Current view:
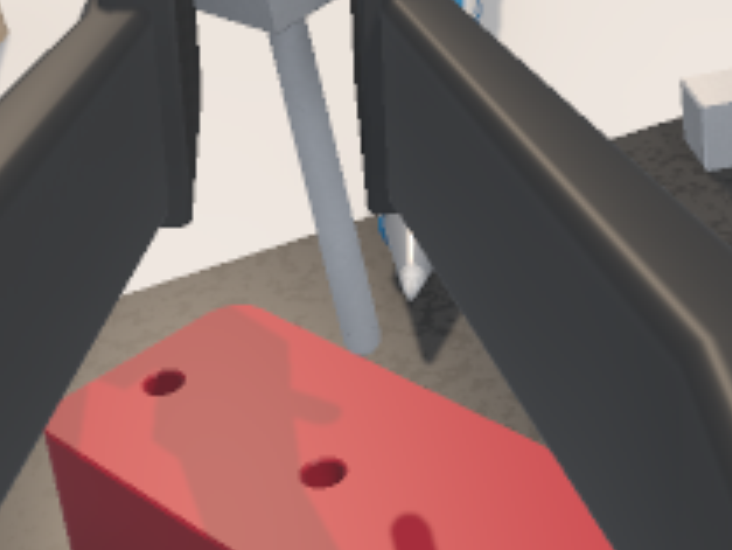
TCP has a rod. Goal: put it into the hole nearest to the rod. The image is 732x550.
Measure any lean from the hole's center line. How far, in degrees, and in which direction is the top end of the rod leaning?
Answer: 4° to the left
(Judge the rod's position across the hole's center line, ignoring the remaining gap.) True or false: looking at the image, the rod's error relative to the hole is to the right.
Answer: True
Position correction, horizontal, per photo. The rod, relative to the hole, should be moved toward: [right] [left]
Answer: Left
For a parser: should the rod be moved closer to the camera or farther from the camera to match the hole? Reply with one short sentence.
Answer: It should be moved closer to the camera.
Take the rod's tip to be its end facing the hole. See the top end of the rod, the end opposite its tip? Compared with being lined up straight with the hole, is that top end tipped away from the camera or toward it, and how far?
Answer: Toward the camera, 4 degrees.
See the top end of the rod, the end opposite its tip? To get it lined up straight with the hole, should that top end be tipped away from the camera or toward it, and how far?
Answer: Away from the camera, 4 degrees.
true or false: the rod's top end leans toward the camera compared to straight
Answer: true
